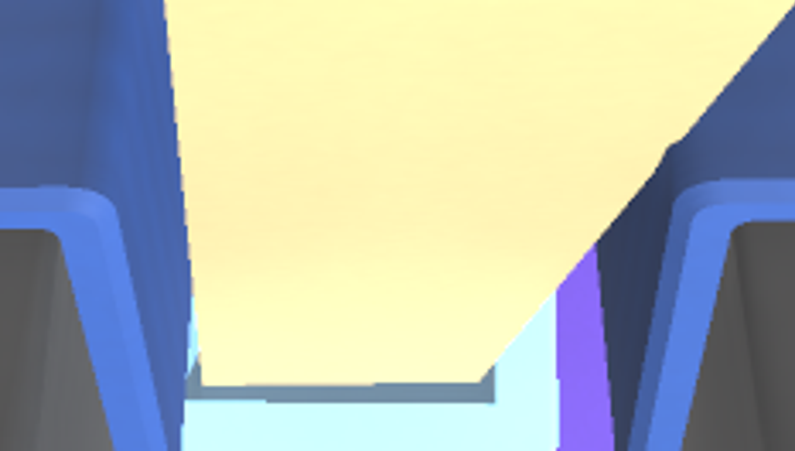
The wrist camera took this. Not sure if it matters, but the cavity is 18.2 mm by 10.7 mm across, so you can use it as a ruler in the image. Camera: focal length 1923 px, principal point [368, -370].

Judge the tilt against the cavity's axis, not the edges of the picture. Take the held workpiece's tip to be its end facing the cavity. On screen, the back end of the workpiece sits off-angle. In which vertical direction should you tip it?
Down
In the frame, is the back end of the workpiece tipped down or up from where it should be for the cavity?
up
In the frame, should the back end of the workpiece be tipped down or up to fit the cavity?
down
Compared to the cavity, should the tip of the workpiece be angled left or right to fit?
Right.
